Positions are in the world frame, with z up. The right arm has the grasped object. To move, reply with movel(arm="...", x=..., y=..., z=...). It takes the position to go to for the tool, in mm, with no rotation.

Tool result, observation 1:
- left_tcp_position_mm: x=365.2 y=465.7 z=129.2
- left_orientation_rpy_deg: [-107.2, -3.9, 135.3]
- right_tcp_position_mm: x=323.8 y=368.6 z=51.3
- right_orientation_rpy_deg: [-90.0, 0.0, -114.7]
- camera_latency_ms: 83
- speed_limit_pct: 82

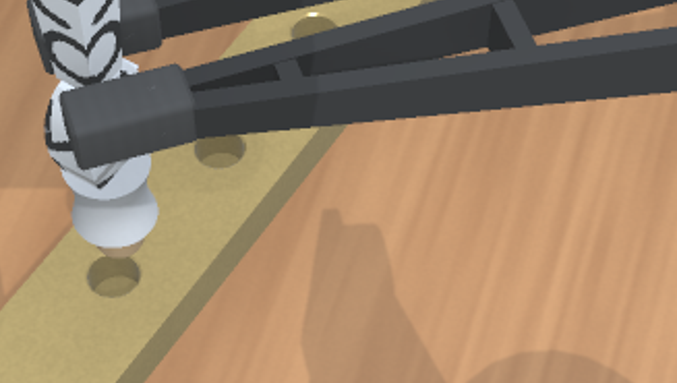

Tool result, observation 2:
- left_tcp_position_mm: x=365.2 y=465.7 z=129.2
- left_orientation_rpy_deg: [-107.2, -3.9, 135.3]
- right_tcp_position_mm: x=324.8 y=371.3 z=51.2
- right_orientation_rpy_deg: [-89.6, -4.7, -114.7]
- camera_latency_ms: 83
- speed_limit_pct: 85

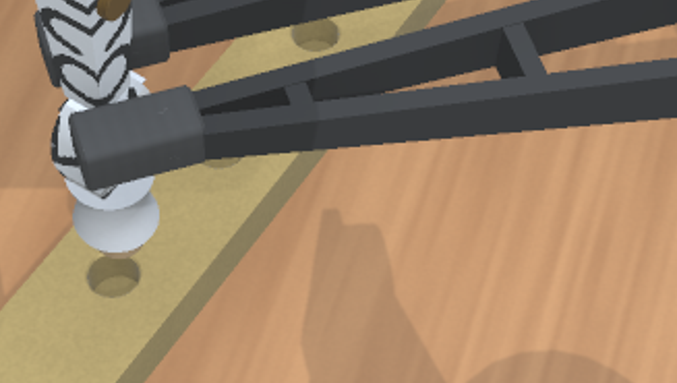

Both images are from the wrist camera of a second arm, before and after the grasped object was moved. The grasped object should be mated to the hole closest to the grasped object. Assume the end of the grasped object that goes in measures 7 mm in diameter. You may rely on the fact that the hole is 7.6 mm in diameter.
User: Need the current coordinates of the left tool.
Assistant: x=365.2 y=465.7 z=129.2
